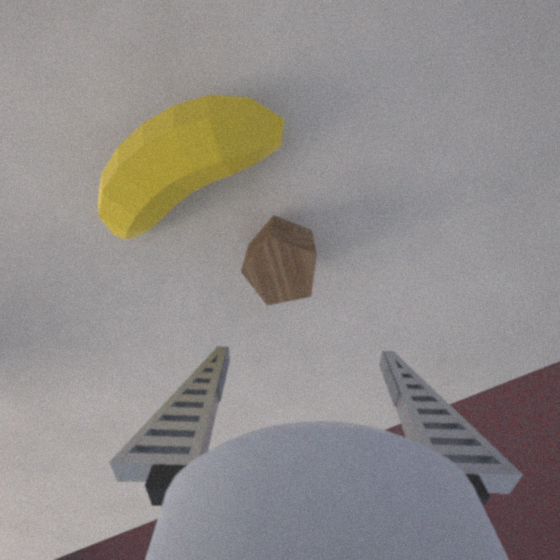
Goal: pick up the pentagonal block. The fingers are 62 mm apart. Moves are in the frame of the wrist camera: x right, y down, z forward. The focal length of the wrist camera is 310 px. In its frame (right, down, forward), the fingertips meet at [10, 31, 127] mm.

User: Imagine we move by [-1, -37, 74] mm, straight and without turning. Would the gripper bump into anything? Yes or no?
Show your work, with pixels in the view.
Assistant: Path of the gripper's tip: [304, 355] to [294, 271]
Height above the table: 60 mm to -23 mm
After 60 mm, a finger hits the table at [349, 294].
Answer: Yes
